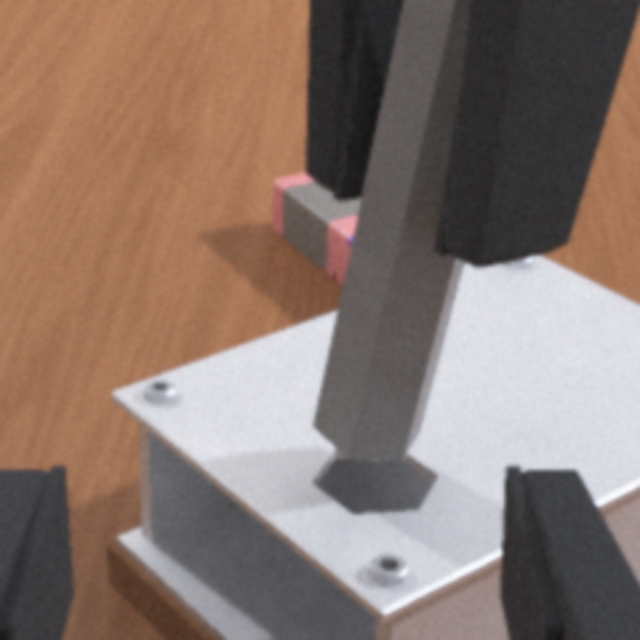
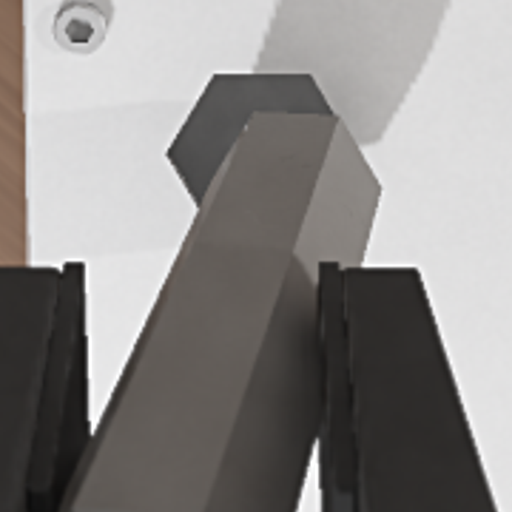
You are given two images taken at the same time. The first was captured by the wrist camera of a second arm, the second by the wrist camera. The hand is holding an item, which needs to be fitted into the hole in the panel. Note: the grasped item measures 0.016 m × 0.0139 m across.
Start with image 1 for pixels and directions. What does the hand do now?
Tilt the item's tail end 9° to the left and 4° away from the viewer, pivoting on its tip. Move the item 1.7 mm to the right and 2.9 mm toward the viewer. Then guide it straight in.
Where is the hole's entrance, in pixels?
(375, 479)
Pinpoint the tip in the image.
(366, 431)
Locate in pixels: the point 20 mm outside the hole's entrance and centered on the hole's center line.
(381, 359)
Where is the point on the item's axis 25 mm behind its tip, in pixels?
(400, 286)
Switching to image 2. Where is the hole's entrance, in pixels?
(261, 154)
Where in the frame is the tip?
(297, 182)
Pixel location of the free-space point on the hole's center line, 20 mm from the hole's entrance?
(263, 222)
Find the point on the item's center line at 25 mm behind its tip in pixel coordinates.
(257, 292)
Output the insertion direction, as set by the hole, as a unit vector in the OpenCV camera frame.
[0.03, -0.22, 0.98]
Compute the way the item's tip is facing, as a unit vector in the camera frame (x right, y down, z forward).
[0.19, -0.28, 0.94]
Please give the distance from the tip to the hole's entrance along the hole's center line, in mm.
6.2
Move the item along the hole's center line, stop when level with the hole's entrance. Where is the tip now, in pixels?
(296, 162)
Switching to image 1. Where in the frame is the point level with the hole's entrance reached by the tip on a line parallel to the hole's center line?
(364, 466)
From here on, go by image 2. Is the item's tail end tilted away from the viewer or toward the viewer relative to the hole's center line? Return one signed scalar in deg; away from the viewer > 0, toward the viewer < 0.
3
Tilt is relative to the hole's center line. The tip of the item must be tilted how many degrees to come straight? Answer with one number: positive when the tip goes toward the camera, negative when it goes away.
-3°
